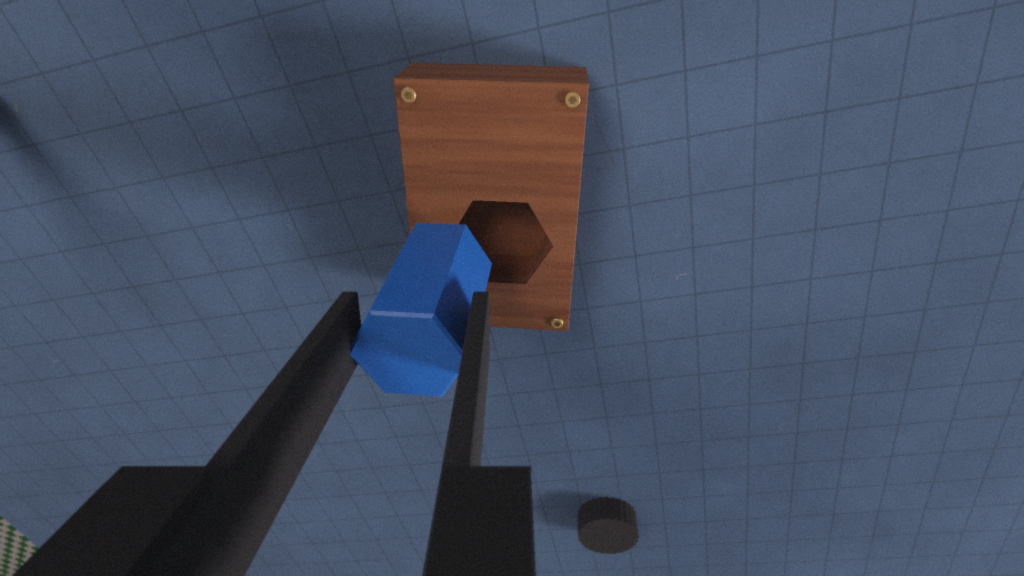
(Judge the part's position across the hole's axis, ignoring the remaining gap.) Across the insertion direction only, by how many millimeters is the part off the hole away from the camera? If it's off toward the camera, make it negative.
+7.2 mm

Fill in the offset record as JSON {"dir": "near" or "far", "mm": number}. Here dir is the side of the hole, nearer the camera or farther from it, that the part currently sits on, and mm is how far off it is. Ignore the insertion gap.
{"dir": "far", "mm": 7.2}

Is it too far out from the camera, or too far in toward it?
Too far out from the camera, 7.2 mm.

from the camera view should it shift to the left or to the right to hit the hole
to the right

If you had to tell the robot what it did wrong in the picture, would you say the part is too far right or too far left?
I'd say it's too far left.
